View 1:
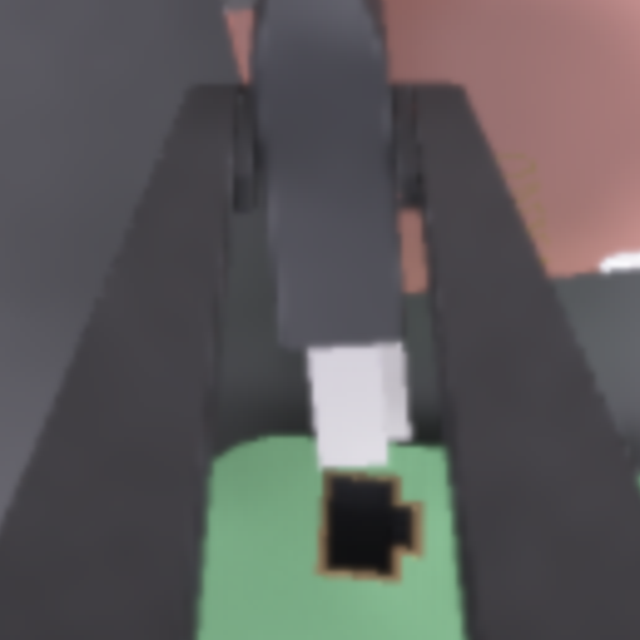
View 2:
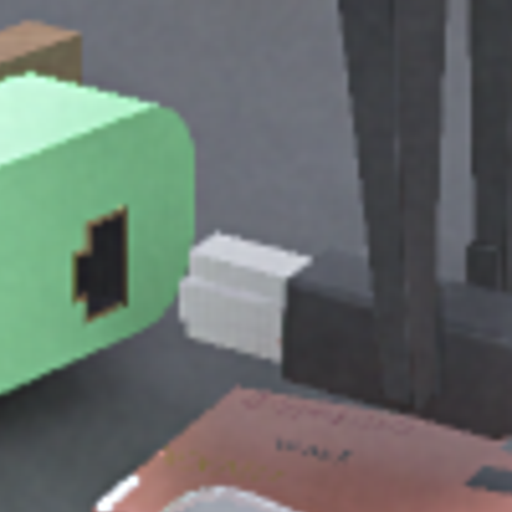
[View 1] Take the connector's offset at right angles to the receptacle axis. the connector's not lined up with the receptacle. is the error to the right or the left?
to the left
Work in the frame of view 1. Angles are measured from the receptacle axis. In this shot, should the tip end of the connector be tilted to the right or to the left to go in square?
It should be tilted to the left.
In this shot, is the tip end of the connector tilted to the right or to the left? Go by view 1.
It's tilted to the right.
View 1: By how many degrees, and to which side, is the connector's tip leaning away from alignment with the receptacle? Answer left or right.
7.4 degrees, right
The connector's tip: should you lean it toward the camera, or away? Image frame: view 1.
away
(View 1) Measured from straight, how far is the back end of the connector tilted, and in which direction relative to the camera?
3.1°, away from the camera
